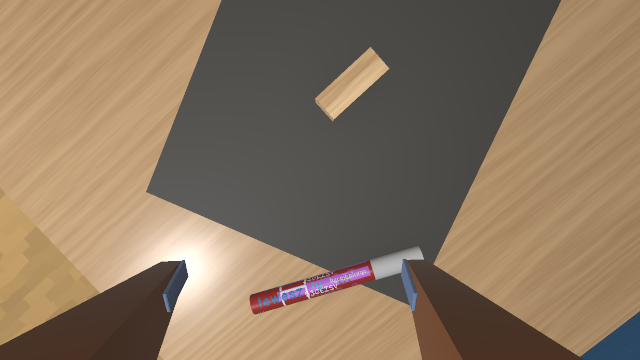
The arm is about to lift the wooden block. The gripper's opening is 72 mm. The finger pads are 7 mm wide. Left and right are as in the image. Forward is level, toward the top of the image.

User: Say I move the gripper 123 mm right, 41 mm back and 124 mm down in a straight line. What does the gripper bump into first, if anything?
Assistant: Nothing
